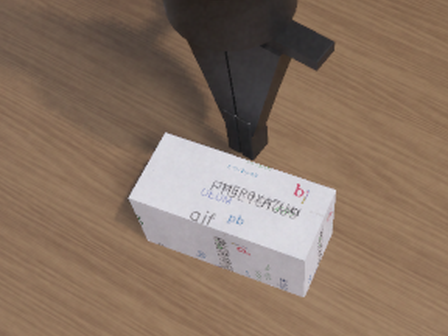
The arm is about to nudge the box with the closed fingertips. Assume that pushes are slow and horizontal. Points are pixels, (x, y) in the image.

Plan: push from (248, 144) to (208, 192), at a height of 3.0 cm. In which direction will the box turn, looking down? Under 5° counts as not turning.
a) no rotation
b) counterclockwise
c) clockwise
b
